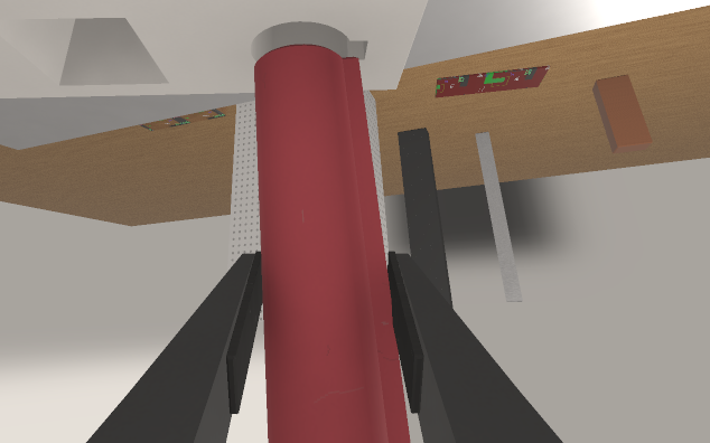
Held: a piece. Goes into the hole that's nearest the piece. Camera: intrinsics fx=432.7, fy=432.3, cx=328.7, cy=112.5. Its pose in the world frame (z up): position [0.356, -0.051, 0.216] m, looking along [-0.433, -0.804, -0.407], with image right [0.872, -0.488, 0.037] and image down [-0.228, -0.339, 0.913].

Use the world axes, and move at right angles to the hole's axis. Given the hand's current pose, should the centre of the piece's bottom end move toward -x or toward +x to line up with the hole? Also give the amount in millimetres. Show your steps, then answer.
Move to the right ≈ 0.9 mm, along [0.84, -0.54, 0.00]
Move away from the viewer ≈ -1.2 mm, along [-0.54, -0.84, 0.00]
x: 0.9 × 0.84 + -1.2 × -0.54 = 1.4 mm
Answer: 1.4 mm +x

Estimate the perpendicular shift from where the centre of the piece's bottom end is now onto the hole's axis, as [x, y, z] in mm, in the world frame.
[1.4, 0.5, 0.0]

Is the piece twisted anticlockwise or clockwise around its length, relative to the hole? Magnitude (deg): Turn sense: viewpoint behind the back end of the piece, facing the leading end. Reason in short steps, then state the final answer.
Across its leading end, its midline runs from (251, 68) to (346, 60)
Matched to the hole, that would run from (251, 68) to (346, 61)
So it's rolled about 1° anticlockwise
Answer: 1° anticlockwise

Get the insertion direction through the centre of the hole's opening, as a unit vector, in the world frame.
[0.00, 0.00, -1.00]

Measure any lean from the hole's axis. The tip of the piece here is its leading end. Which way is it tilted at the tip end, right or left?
left

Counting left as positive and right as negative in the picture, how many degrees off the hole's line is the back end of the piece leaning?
-4°

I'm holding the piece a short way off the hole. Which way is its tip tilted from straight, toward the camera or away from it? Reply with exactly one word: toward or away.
toward

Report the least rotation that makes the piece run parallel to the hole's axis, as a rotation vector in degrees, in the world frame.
[-4, -1, 0]

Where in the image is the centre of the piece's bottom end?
(298, 64)

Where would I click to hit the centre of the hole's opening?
(301, 51)

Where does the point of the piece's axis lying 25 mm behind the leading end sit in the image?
(305, 145)

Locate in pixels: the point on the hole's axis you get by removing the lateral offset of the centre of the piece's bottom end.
(301, 62)

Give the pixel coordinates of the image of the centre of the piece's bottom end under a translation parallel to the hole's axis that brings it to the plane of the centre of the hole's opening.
(298, 53)

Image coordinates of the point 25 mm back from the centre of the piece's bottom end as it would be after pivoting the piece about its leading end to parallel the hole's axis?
(299, 143)
